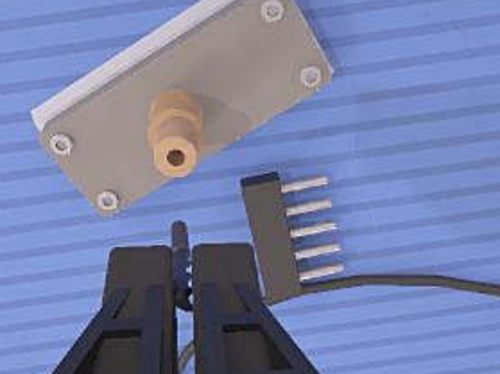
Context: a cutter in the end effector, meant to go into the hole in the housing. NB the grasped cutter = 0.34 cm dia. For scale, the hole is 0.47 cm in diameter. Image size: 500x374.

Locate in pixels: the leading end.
(179, 227)
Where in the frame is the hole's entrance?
(176, 157)
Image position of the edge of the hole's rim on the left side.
(166, 157)
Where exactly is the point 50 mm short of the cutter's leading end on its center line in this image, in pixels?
(183, 291)
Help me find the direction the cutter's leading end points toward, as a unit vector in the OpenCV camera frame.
[-0.14, -0.22, 0.97]
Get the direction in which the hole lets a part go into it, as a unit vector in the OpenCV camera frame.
[-0.11, -0.50, 0.86]
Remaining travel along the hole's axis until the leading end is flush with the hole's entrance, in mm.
34.2 mm
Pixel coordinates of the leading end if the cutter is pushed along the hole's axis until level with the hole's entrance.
(178, 164)
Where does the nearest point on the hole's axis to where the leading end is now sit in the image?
(175, 220)
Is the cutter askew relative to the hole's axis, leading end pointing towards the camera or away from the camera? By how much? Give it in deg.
Away, 18 deg
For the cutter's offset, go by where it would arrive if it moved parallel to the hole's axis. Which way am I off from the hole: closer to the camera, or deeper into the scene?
Deeper into the scene.
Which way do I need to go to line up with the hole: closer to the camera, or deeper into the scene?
Closer to the camera.
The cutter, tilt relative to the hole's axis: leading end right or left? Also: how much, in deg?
Left, 1 deg
